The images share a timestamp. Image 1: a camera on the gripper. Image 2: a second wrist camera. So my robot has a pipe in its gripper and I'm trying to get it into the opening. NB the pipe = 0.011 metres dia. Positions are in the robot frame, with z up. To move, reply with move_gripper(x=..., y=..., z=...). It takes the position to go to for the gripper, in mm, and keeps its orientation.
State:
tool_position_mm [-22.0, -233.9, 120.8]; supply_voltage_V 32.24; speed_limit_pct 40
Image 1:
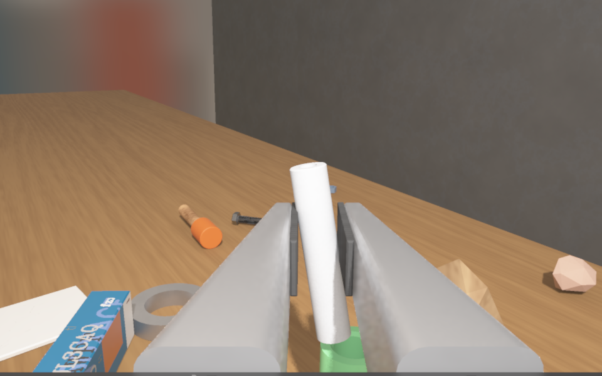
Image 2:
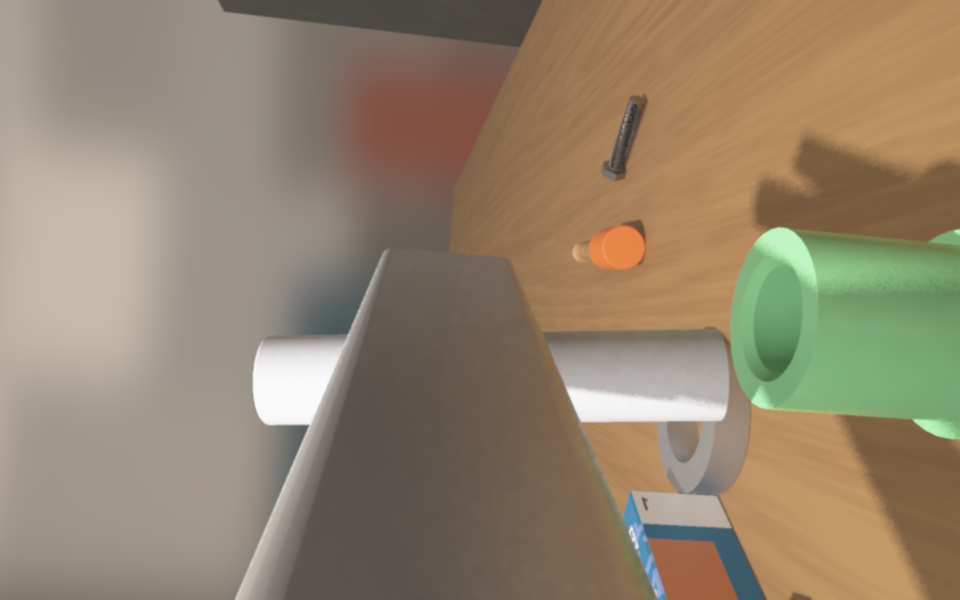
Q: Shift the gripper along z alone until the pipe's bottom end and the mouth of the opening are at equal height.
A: move_gripper(x=-22.0, y=-233.9, z=115.3)
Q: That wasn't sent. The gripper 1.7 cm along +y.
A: move_gripper(x=-22.0, y=-216.9, z=120.8)
